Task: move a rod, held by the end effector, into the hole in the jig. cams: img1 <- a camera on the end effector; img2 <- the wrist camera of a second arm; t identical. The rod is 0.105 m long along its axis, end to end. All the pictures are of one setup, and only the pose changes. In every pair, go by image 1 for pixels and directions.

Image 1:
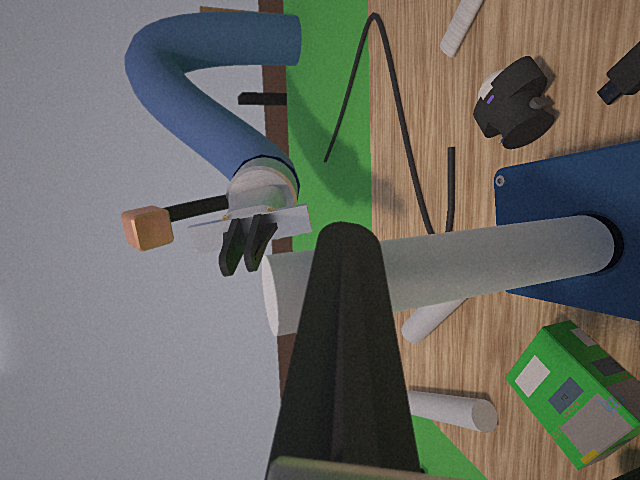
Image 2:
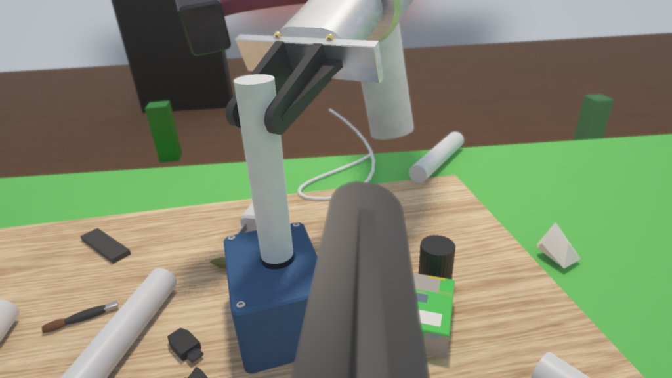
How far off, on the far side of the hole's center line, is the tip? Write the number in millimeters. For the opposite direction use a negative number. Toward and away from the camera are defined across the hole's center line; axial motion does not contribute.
0.0

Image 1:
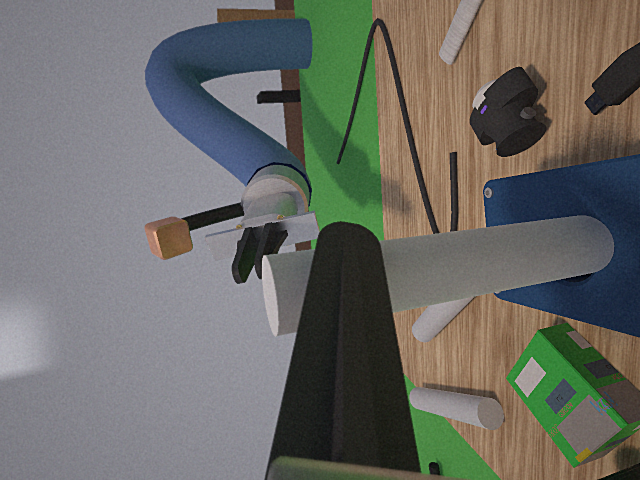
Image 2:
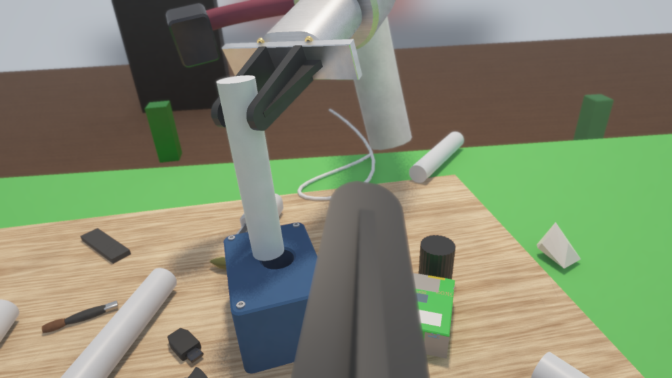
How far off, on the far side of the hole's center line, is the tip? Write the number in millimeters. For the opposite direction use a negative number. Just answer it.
-7.6
